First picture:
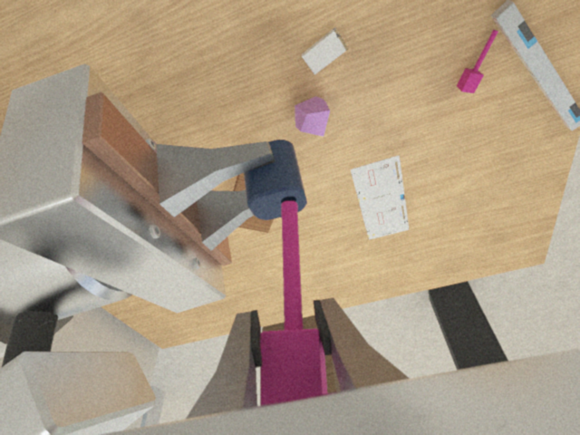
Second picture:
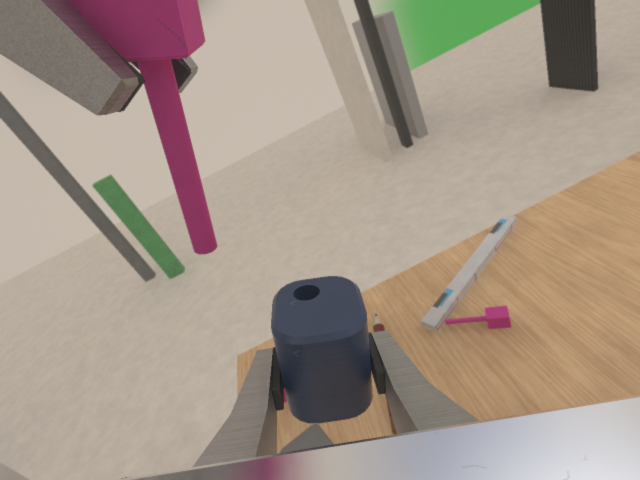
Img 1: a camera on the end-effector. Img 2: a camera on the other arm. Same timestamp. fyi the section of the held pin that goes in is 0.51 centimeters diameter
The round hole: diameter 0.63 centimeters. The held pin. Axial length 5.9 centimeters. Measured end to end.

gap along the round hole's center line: 14.4 mm
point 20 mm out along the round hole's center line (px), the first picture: (298, 246)
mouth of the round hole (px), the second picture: (306, 292)
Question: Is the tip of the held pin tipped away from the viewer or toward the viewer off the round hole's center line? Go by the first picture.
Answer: toward
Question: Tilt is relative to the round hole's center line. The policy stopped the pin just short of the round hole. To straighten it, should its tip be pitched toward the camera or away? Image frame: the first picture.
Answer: Its tip should be pitched away from the camera.
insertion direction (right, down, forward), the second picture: [0.12, 0.89, 0.45]
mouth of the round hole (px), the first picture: (288, 200)
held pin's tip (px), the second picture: (205, 247)
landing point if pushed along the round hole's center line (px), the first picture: (282, 169)
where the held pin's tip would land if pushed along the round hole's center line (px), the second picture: (220, 300)
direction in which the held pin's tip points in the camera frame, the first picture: [-0.03, -0.91, 0.41]
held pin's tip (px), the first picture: (289, 204)
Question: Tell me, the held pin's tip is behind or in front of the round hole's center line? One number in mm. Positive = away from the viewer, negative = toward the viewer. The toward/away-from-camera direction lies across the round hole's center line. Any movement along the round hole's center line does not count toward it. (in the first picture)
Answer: -20.5
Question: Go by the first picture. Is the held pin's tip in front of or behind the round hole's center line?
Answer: in front
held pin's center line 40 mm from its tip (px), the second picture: (149, 44)
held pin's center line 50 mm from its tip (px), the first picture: (295, 379)
